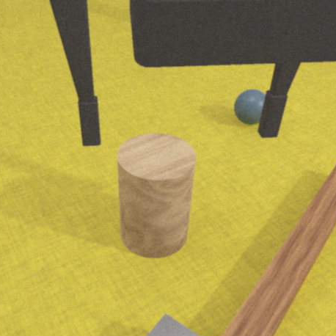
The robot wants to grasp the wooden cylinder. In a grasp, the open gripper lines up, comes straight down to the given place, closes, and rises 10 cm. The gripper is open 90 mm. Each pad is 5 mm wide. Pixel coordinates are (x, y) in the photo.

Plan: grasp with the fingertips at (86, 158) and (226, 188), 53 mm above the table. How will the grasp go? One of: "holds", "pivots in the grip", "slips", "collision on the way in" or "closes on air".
holds
